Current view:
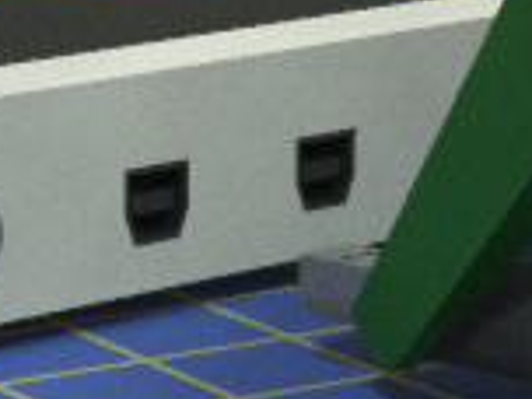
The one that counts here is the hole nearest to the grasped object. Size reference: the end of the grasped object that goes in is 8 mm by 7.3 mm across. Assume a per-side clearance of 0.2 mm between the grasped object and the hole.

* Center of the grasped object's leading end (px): (323, 279)
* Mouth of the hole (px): (157, 203)
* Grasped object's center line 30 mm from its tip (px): (525, 321)
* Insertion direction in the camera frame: [-0.61, -0.24, 0.76]
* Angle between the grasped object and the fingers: 48°
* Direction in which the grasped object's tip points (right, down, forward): [-0.63, -0.22, 0.75]
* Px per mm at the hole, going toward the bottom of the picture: 8.4
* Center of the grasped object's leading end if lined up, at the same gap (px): (324, 242)
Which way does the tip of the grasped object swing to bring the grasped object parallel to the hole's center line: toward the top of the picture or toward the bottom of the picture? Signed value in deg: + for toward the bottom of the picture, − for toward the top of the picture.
-2
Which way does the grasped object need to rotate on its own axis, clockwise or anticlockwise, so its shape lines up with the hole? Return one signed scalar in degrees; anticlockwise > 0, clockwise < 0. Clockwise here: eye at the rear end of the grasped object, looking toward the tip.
0
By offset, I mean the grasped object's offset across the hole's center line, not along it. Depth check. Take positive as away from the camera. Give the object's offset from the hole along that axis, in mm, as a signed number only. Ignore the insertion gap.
+1.3
